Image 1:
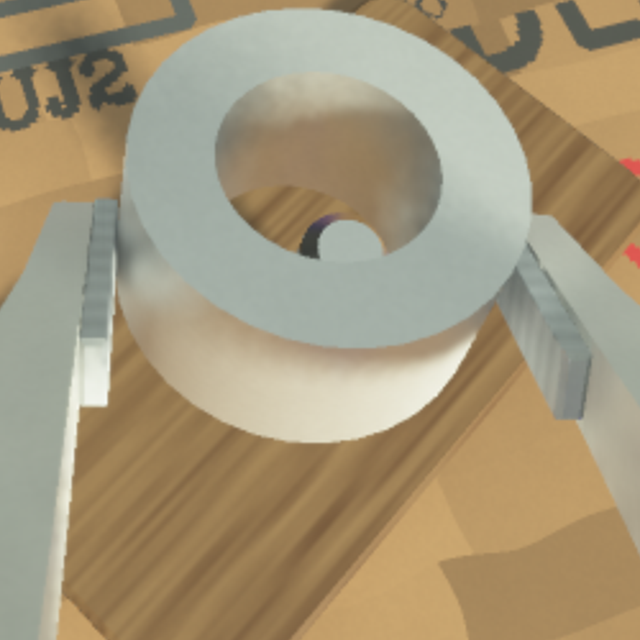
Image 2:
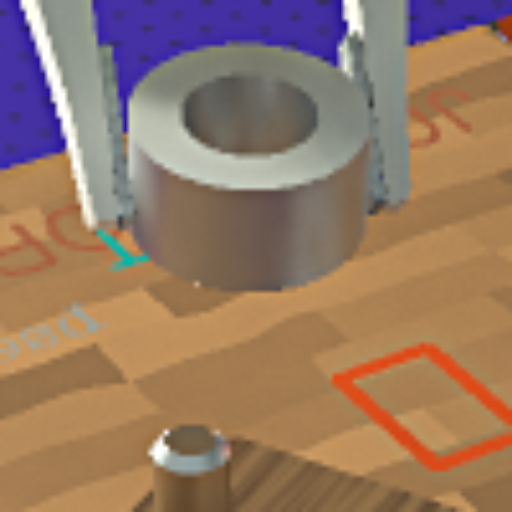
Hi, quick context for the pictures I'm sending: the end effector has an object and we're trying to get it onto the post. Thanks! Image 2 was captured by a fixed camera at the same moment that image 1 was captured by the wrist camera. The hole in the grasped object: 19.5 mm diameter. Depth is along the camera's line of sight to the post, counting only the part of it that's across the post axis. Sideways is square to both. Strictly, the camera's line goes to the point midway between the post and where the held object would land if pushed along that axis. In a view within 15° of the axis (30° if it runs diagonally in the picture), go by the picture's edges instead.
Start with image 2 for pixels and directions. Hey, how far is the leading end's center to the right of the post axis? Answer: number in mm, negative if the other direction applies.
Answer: 8.8

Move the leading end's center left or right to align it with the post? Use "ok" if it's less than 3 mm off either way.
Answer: Left

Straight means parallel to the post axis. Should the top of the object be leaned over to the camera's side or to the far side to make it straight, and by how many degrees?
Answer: To the far side, 6 degrees.

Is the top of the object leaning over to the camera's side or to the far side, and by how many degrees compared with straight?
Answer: To the camera's side, 6 degrees.

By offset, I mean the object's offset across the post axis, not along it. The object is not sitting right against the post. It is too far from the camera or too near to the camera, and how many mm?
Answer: Too far from the camera, by 17.0 mm.

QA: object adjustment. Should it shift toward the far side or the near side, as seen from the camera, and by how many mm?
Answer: Near side, 17.0 mm
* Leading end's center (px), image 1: (294, 270)
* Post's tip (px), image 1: (350, 249)
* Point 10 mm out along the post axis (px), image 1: (368, 213)
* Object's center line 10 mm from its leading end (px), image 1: (311, 215)
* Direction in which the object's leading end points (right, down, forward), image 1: [-0.06, 0.63, 0.77]
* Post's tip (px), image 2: (191, 440)
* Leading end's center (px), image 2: (247, 218)
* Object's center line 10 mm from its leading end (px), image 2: (248, 163)
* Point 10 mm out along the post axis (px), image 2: (189, 383)
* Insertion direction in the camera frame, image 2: [-0.03, 0.80, 0.60]
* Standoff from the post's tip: 27.2 mm
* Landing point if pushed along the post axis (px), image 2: (249, 373)
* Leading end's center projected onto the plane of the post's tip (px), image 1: (254, 364)

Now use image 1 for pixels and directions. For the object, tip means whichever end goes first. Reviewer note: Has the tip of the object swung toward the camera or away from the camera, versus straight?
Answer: The tip has swung 6° toward the camera.

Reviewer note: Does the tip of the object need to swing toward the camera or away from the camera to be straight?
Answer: The tip needs to swing 6° away from the camera.
